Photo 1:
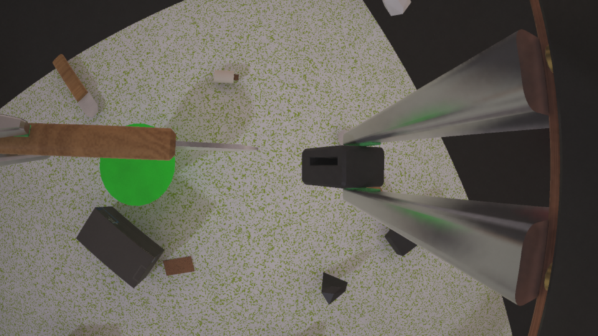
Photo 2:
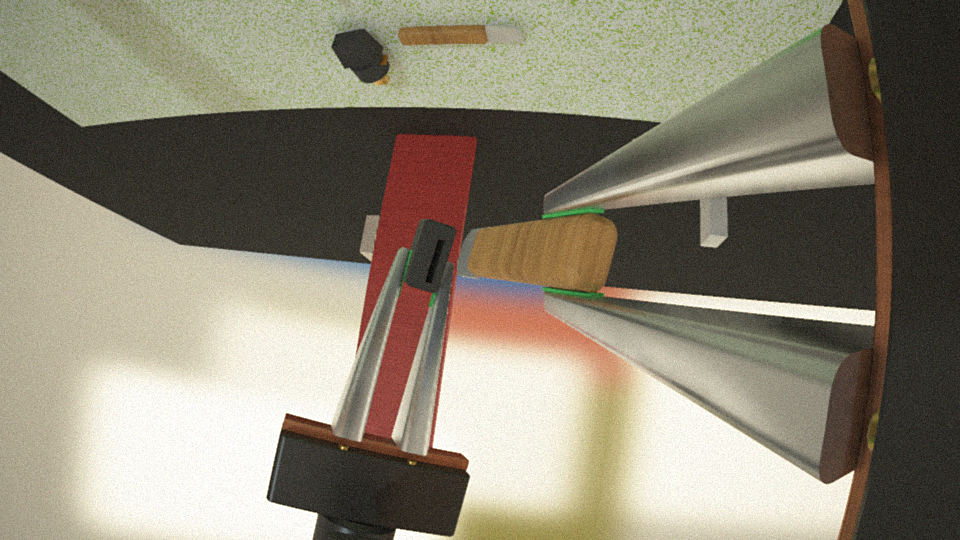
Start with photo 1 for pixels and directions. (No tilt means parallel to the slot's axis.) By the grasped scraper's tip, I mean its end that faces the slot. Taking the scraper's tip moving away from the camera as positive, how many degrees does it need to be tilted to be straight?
5°
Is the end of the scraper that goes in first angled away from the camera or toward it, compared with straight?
toward
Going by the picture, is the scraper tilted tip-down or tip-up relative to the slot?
tip-down
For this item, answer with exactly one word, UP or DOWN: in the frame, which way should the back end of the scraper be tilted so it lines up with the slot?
DOWN
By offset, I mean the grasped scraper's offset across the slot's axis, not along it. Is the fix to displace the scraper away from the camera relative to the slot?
No
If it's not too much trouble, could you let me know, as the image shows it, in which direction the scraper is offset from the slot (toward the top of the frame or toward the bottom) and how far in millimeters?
Toward the top of the frame, 4 mm
